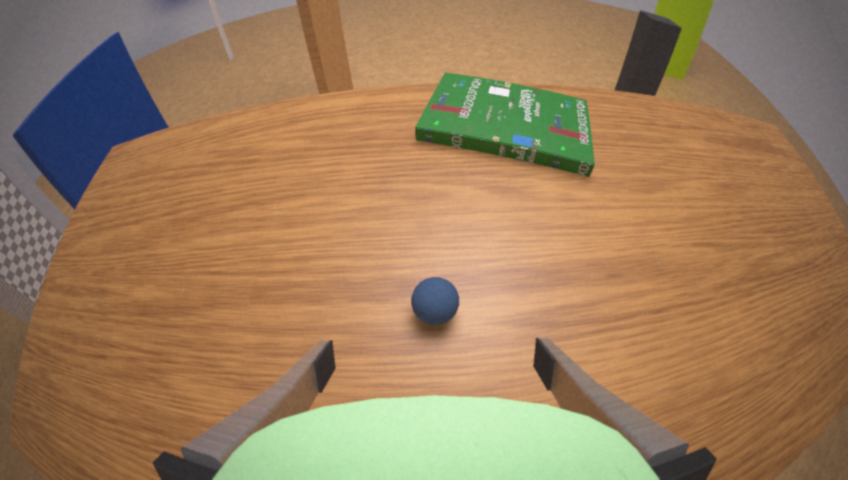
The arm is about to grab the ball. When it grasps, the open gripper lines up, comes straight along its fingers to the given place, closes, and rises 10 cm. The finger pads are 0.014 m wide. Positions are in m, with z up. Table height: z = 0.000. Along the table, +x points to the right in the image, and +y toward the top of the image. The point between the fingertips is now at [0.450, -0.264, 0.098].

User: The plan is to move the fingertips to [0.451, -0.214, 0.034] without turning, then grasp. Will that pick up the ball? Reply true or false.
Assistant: false

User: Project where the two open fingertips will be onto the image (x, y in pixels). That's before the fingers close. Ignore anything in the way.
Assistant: [369, 305] and [500, 303]

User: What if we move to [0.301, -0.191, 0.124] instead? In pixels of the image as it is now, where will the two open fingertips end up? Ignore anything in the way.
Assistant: [134, 204] and [232, 194]

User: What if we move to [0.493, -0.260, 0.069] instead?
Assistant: [432, 361] and [591, 350]

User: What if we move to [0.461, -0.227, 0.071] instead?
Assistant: [373, 301] and [531, 298]

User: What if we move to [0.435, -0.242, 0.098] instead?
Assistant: [309, 306] and [496, 306]
